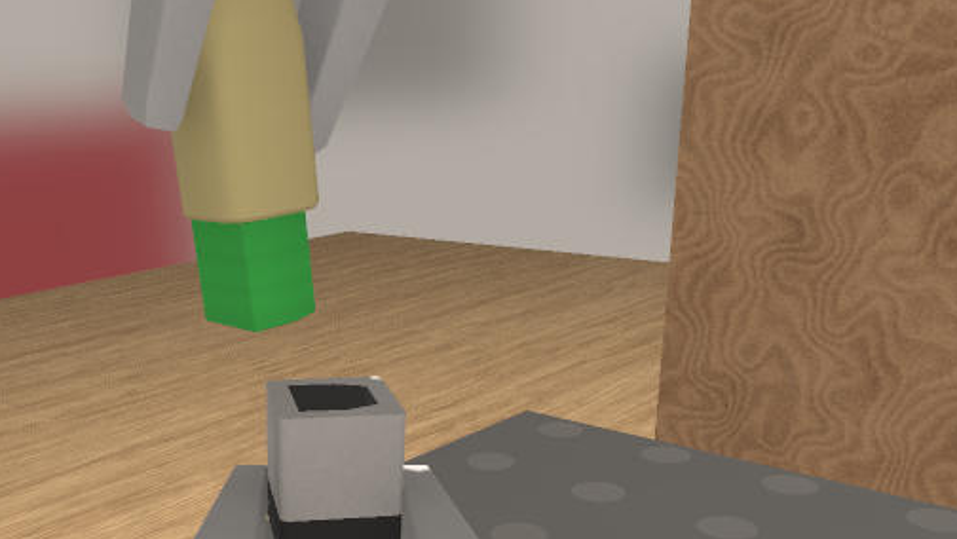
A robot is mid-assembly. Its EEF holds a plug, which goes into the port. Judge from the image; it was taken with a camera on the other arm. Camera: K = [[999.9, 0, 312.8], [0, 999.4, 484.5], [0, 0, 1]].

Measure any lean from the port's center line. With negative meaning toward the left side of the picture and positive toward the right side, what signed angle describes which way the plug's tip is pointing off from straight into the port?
+6.1°

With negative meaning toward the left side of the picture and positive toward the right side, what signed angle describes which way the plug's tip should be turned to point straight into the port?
-6.1°

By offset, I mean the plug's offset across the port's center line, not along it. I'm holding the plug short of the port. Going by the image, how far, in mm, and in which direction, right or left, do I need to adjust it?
10.6 mm, right

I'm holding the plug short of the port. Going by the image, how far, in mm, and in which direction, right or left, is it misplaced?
10.6 mm, left

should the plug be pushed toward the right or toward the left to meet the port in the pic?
toward the right
